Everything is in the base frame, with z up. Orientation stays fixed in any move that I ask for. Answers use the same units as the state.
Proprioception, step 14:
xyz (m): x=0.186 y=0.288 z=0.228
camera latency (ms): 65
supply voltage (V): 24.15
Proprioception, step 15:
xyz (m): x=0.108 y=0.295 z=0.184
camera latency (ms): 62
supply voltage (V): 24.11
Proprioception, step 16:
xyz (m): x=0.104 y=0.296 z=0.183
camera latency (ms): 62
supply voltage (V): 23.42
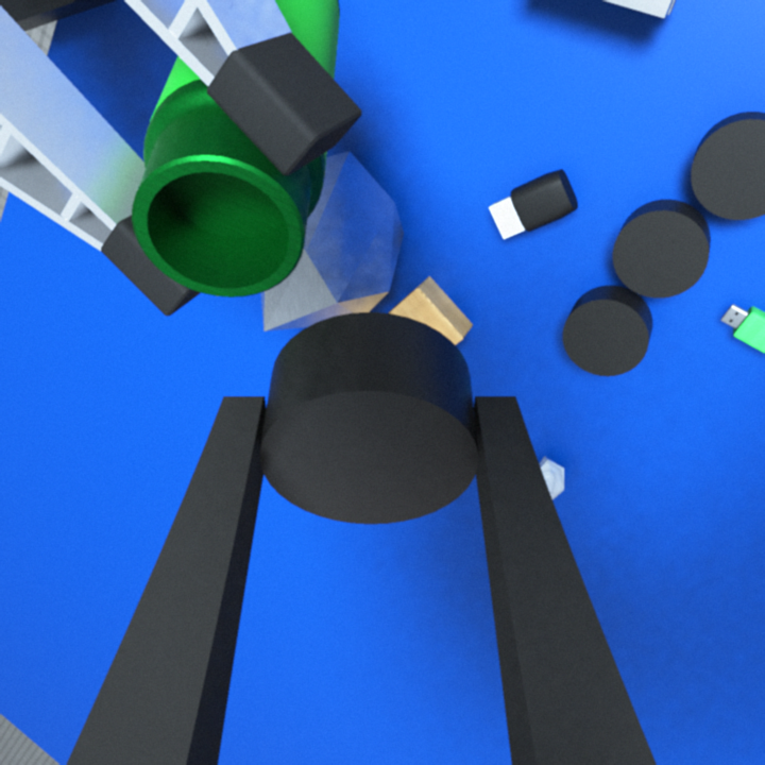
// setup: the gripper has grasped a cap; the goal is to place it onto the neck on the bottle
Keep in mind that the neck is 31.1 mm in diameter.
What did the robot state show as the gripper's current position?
x=0.104 y=0.296 z=0.183

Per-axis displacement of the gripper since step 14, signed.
x=-0.082 y=0.008 z=-0.045

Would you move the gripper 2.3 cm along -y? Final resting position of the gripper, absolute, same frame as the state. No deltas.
x=0.104 y=0.273 z=0.183
